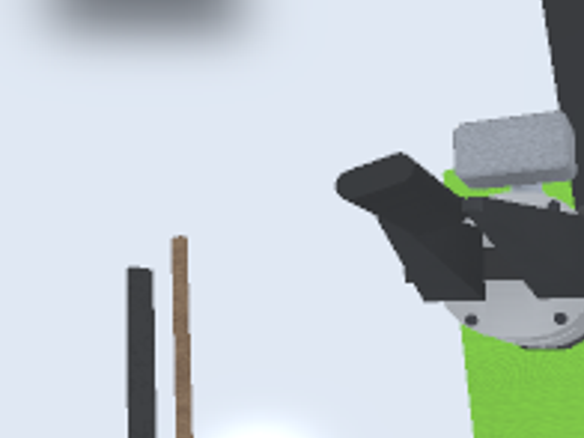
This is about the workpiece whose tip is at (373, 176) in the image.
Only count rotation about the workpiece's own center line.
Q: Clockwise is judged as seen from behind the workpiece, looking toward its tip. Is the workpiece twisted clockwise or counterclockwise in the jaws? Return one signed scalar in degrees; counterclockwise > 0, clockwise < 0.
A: -14
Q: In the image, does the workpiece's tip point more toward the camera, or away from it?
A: toward
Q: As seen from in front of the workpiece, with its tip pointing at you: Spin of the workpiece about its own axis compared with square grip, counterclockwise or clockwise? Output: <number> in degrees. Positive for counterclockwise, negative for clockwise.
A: 14
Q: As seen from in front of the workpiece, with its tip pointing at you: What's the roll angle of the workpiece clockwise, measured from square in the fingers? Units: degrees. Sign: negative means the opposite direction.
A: -14
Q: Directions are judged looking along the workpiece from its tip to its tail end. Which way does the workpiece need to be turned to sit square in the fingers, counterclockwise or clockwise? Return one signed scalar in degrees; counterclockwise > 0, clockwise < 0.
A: -14
